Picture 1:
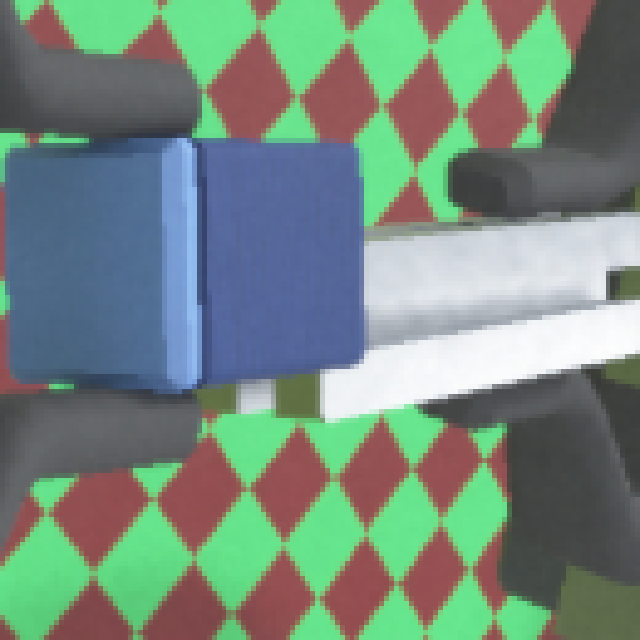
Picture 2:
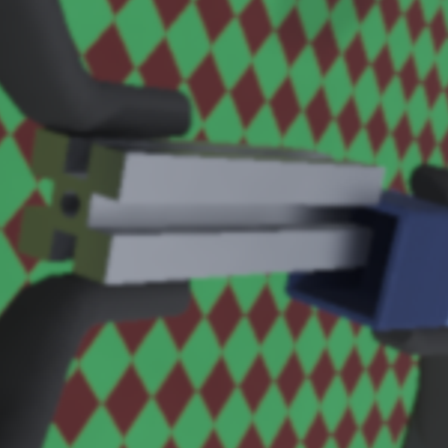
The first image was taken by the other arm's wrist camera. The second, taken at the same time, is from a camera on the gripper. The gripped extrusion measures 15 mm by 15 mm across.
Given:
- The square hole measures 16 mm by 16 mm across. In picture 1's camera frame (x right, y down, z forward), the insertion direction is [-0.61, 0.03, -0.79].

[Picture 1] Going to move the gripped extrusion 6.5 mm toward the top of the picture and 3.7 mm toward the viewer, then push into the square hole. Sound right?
Not yet. Tilt the gripped extrusion's back end 2 degrees toward the bottom of the picture, pivoting on its leading end. Then make that move, and slide it straight in.

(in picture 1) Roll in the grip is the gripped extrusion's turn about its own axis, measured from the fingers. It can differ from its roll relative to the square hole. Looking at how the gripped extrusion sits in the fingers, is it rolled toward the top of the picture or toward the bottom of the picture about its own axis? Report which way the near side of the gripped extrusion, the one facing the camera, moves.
up

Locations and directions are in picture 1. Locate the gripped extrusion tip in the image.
(254, 331)

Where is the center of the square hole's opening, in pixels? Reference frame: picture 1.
(277, 255)

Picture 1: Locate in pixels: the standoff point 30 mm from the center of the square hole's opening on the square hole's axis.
(461, 246)

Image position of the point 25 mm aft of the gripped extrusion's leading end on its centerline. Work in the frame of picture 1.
(417, 305)

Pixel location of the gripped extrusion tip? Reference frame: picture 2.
(334, 205)

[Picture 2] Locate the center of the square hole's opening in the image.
(343, 253)

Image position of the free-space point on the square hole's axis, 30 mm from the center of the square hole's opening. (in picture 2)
(218, 250)

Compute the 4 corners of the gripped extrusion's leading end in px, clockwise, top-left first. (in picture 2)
(303, 147), (385, 167), (365, 265), (285, 241)

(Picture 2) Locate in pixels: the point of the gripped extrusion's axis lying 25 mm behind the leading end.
(234, 205)

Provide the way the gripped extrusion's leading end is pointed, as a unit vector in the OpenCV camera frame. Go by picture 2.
[0.62, -0.01, 0.79]

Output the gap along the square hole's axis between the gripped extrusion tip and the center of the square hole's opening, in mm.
0.7 mm

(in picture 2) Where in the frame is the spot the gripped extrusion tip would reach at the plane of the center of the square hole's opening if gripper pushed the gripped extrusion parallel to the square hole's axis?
(336, 206)

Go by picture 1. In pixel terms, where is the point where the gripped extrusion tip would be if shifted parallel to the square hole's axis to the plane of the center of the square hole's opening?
(249, 331)
